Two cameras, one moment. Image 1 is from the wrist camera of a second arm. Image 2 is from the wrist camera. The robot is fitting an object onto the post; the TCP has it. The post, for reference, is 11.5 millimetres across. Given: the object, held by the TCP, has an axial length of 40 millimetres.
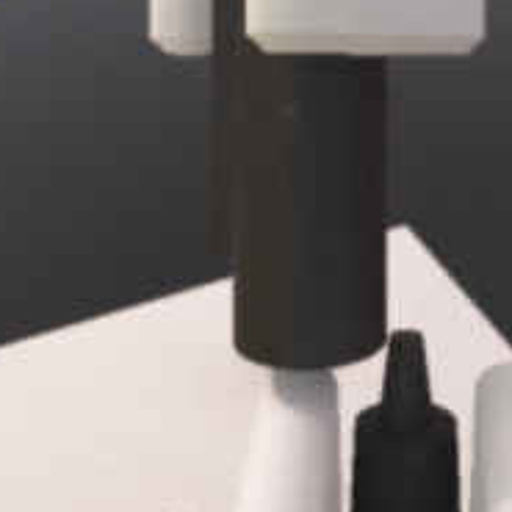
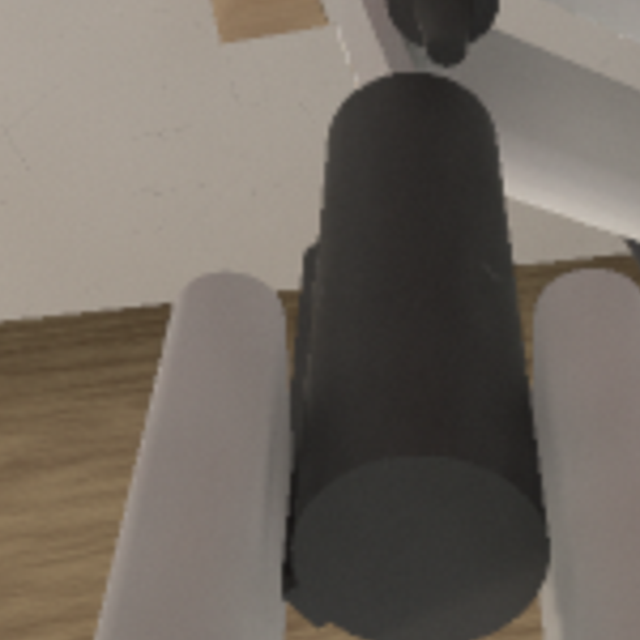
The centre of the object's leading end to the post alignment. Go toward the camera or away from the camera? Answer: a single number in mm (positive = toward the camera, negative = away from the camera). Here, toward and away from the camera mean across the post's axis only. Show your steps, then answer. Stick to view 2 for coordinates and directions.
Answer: View 2: leading end at [412, 143], post at [446, 49]
View 1: leading end at [310, 342], post at [406, 334]
Let g be the gap along the axis, d the offset away from view 2's camera, and s the offset to the right in view 2
s ≈ -3.3 mm
In view 2 it looks 7.8 mm out along the axis: 0.51 g + 0.86 d + 0.03 s = 7.8
In view 1 it looks -0.8 mm out along the axis: 0.95 g - 0.2 d - 0.25 s = -0.8
Solving: g = 0.2 mm, d = 9.1 mm
Answer: +9.1
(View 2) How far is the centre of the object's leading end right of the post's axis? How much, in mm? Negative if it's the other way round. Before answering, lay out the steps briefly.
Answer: Leading end at [412, 143], post at [446, 49]
Gap along the axis ≈ 0.2 mm
Pushed straight on, it lands at [412, 142]
Its miss has a component of 38.8 px left
Scale that way ≈ 11.67 px/mm
Offset = 38.8 / 11.67 = 3.3 mm
Answer: -3.3
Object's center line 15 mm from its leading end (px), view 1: [311, 186]
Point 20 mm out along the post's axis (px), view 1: [407, 134]
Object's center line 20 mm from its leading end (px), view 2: [415, 308]
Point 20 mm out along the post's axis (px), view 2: [457, 199]
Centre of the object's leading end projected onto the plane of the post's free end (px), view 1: [310, 344]
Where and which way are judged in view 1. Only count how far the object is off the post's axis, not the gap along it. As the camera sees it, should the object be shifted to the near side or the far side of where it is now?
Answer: the far side
